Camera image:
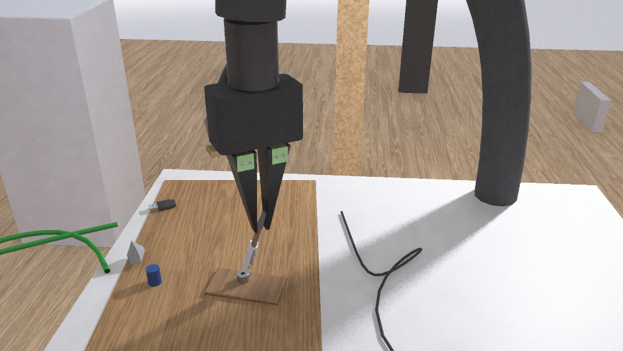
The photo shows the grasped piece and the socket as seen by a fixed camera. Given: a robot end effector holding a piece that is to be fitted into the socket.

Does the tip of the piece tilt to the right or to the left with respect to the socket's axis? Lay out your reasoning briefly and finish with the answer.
Tip at [245, 270]
50 mm back along its center line: [256, 236]
If it were straight, that would be at [243, 233]
The difference has a component of 13.2 px to the right
At about 0.92 px/mm, that's 13.2 / 0.92 = 14.3 mm
Its upper end leans asin(14.3 / 50) = 17° that way, so its tip points to the left
Final answer: Left
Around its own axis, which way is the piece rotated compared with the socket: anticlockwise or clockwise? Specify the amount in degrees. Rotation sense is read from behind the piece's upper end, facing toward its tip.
Unclear from this view: probably between 53 degrees clockwise and 25 degrees anticlockwise. A closer look or another angle would help.
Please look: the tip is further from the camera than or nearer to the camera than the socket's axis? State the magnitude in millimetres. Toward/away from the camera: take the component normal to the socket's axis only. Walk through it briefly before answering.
Tip at [245, 270], socket at [242, 273]
Gap along the axis ≈ 4.8 mm
Pushed straight in, it lands at [245, 273]
Its miss has a component of 0.5 px nearer to the camera
Scale that way ≈ 0.55 px/mm
Offset = 0.5 / 0.55 = 0.9 mm
Final answer: Nearer, 0.9 mm
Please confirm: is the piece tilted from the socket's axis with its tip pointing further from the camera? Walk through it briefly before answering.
Tip at [245, 270]
50 mm back along its center line: [256, 236]
If it were straight, that would be at [243, 233]
The difference has a component of 2.1 px nearer to the camera
At about 0.52 px/mm, that's 2.1 / 0.52 = 4.0 mm
Its upper end leans asin(4.0 / 50) = 5° that way, so its tip points further from the camera
Final answer: Yes
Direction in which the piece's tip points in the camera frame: [-0.30, 0.82, 0.49]
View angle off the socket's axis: 52 degrees
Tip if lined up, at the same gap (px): [242, 269]
